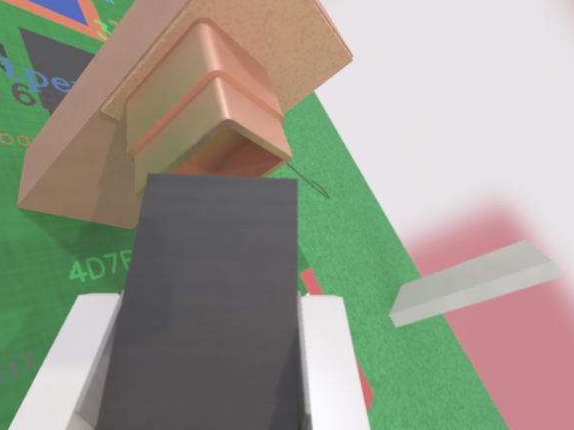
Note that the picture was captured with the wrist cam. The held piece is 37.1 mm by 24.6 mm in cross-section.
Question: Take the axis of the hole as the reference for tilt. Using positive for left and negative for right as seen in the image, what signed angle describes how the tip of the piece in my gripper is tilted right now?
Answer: -16°

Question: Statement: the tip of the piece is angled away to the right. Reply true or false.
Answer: true

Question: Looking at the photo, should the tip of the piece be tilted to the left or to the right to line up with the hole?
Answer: To the left.

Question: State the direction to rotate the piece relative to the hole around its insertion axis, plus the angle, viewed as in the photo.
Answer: counterclockwise, 39°

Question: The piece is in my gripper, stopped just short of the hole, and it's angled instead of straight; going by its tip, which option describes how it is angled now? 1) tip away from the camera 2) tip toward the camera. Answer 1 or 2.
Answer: 2

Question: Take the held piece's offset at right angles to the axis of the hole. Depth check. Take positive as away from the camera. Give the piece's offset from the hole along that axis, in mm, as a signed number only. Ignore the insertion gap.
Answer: -14.3

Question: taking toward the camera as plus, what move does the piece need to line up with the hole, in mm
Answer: -14.3 mm

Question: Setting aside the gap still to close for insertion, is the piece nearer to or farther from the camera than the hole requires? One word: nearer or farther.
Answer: nearer

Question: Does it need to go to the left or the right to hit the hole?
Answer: left

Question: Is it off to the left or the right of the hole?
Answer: right
